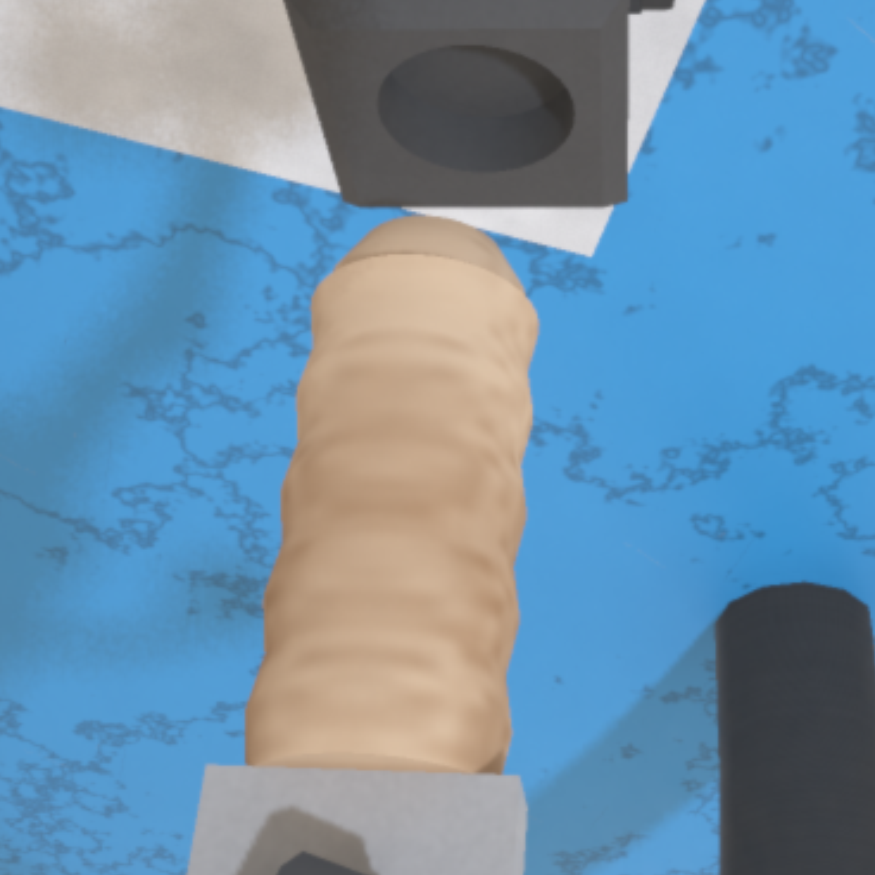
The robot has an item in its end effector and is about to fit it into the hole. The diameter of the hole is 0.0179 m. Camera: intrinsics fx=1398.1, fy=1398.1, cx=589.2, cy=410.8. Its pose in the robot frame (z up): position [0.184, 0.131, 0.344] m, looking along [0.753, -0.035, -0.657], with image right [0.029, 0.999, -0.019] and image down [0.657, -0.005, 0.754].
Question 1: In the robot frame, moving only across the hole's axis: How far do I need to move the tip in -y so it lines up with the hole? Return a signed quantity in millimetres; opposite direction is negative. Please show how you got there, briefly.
Move right ≈ 3.0 mm, along [0.15, 0.99, -0.04]
Move away from the camera ≈ -6.6 mm, along [0.96, -0.16, -0.24]
y: 3.0 × 0.99 + -6.6 × -0.16 = 4.0 mm
Answer: -4.0
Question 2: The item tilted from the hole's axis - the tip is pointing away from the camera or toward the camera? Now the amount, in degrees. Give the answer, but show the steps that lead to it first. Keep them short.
If it were straight, the item would be seen about 57° from end-on
It's seen about 55° from end-on
Its back end leans 57 - 55 = 2° toward the camera, so its tip points away from the camera
Answer: away, 2°
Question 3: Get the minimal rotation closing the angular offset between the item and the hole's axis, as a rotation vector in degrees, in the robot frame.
[-1, 2, 0]
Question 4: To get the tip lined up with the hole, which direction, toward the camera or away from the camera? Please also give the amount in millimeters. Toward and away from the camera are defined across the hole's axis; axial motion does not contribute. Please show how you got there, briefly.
Tip at (432, 258), hole at (476, 112)
Gap along the axis ≈ 11.8 mm
Pushed straight in, it lands at (440, 153)
Its miss has a component of 44.3 px away from the camera
Scale that way ≈ 6.75 px/mm
Offset = 44.3 / 6.75 = 6.6 mm
Answer: toward, 6.6 mm
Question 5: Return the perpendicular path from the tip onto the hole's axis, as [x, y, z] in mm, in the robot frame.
[-5.8, 4.0, 1.5]
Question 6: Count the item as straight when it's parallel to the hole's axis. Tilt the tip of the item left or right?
Left
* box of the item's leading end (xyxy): [361, 215, 503, 298]
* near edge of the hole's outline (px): (482, 45)
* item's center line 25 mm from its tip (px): (404, 508)
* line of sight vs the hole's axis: 51°
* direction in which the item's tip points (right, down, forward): [0.04, -0.87, 0.49]
